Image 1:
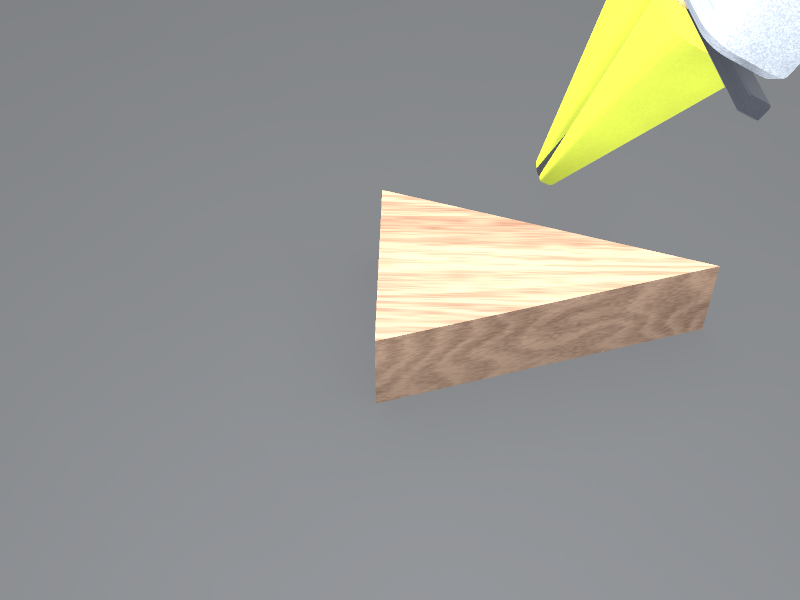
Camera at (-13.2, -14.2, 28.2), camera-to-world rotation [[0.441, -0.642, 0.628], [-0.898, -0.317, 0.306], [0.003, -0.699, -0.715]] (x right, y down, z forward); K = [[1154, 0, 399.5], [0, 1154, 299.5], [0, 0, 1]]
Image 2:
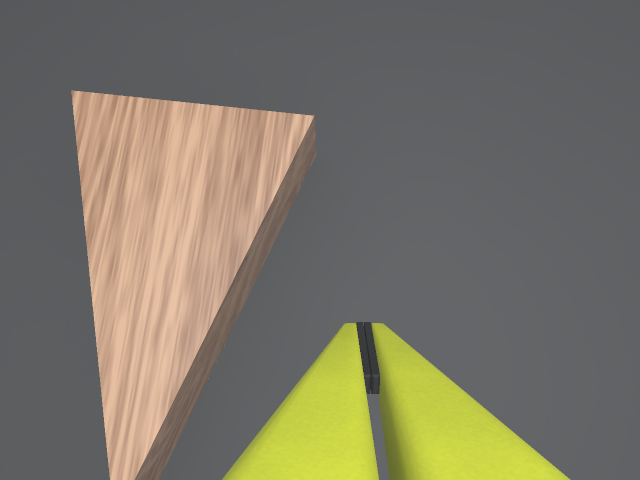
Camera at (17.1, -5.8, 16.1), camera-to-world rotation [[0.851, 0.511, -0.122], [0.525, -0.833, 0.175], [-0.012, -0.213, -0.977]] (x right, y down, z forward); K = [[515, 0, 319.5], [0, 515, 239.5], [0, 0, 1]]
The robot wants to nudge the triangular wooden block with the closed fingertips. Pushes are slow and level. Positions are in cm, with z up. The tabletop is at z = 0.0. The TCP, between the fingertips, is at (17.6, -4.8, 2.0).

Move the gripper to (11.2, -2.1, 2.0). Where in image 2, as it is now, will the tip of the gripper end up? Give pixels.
(221, 134)

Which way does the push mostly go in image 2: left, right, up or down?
up

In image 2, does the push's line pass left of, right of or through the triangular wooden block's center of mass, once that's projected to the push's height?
Right of it

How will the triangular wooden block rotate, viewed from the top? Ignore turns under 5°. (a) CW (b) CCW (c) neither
b

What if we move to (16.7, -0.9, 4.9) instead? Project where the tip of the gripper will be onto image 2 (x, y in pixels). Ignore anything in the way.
(425, 158)

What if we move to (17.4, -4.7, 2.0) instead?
(357, 325)

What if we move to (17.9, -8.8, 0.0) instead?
(296, 455)
